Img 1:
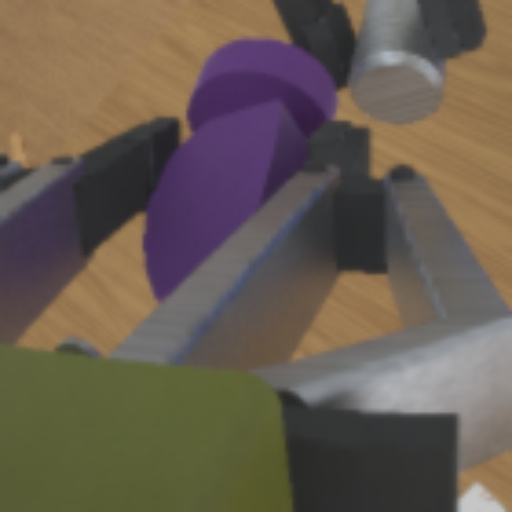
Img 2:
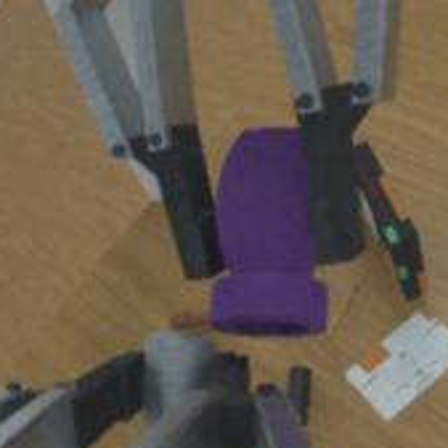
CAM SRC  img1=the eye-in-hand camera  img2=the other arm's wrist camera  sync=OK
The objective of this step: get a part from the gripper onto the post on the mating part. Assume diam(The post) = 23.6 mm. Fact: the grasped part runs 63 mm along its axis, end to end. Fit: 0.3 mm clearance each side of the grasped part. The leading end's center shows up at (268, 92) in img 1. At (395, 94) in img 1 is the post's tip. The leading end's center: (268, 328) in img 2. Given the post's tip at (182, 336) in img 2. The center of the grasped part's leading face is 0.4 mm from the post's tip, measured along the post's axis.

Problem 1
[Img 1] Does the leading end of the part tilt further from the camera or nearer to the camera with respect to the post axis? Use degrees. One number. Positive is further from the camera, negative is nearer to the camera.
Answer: -0.7
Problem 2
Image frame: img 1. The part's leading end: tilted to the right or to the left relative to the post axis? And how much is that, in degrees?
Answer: 0.2 degrees left
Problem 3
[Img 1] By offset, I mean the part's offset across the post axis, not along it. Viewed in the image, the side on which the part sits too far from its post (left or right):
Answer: Left
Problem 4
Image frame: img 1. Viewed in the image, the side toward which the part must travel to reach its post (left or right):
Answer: Right
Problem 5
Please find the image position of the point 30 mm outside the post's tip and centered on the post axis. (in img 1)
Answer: (383, 186)
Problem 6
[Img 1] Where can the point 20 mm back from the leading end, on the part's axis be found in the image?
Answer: (250, 151)
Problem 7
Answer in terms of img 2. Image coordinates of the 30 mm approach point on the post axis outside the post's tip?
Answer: (187, 246)
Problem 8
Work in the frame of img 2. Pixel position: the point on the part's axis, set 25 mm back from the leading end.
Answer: (271, 247)
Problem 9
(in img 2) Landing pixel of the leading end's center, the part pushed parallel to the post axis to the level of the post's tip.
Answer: (268, 329)
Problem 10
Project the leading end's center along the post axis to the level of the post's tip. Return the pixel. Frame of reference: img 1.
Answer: (268, 91)
